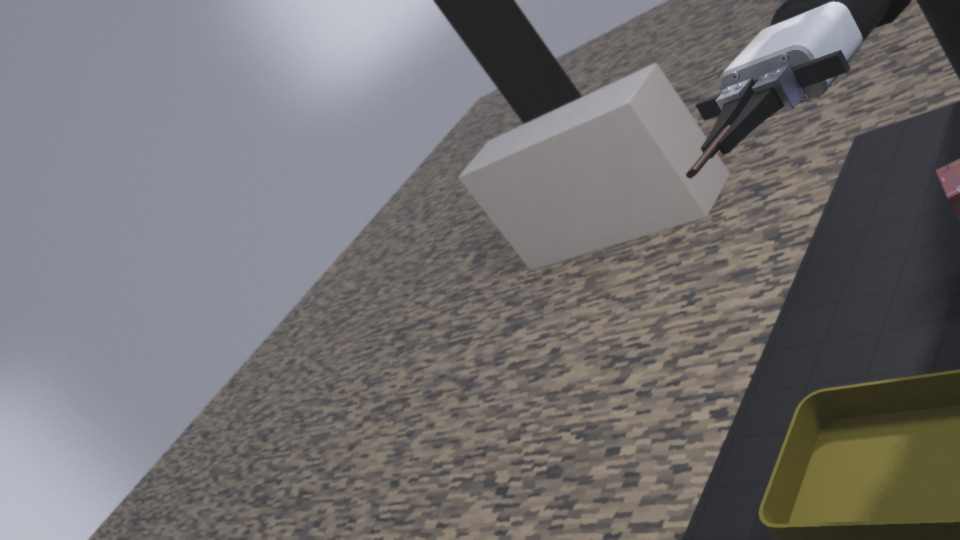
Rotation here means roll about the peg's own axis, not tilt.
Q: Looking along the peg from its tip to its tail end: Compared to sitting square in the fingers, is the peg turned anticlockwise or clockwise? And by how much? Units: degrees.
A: 17° anticlockwise
